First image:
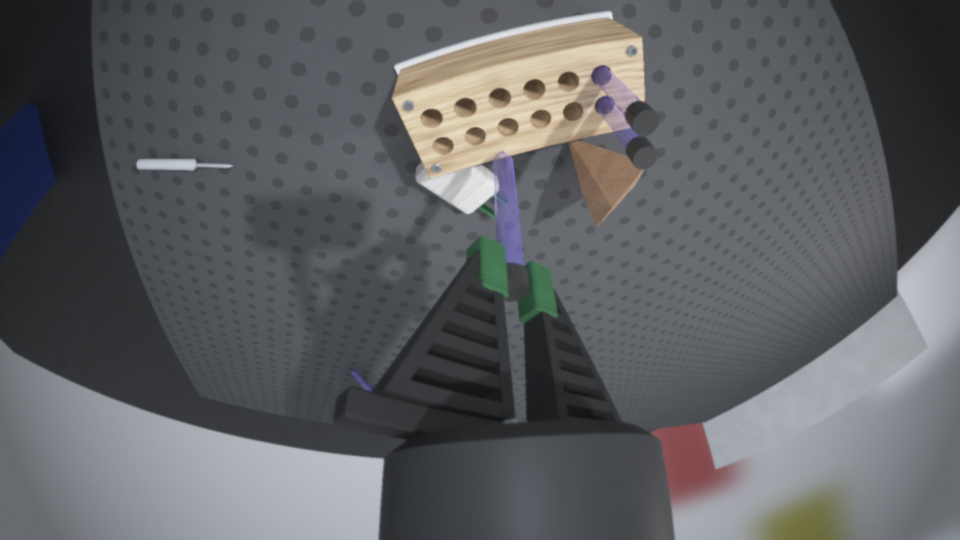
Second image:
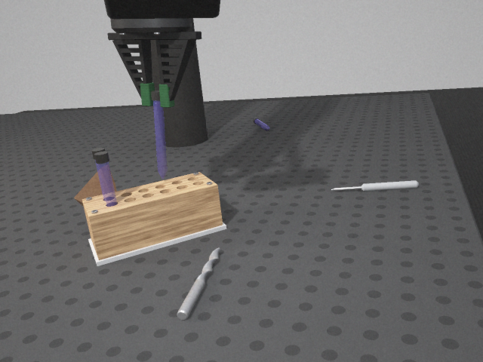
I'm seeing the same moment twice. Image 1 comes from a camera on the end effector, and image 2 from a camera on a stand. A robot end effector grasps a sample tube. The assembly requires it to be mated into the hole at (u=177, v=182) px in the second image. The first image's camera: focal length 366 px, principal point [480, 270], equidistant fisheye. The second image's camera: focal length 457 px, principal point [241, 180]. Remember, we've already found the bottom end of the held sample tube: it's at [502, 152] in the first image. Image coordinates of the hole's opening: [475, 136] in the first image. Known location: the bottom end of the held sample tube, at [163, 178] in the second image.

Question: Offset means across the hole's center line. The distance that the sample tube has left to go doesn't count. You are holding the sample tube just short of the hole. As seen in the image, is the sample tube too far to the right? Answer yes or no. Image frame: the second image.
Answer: No
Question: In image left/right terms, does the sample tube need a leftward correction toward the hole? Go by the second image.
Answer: No
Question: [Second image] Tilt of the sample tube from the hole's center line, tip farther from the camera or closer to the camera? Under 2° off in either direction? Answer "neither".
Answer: neither
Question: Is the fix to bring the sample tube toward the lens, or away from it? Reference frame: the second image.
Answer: Toward the lens, 7.7 mm.
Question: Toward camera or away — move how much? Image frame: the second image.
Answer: 7.7 mm toward the camera.
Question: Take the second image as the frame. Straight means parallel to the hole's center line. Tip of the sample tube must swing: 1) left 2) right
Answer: 2
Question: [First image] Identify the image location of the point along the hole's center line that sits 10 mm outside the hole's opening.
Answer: [477, 147]
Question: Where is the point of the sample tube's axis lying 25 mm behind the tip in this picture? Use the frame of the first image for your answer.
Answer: [504, 184]
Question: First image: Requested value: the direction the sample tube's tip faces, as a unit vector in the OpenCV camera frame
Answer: [0.01, -0.76, 0.65]
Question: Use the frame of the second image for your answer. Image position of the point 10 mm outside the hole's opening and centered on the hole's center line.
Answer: [175, 172]
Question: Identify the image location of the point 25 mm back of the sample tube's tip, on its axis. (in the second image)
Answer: [161, 152]
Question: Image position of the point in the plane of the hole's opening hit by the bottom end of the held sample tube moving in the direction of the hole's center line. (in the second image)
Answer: [163, 182]
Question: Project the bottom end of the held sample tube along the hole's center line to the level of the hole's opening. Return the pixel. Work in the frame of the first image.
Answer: [501, 148]
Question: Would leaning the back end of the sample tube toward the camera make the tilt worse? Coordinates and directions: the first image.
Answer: Yes
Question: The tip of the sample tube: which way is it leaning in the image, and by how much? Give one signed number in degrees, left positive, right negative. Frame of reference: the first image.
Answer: -5°
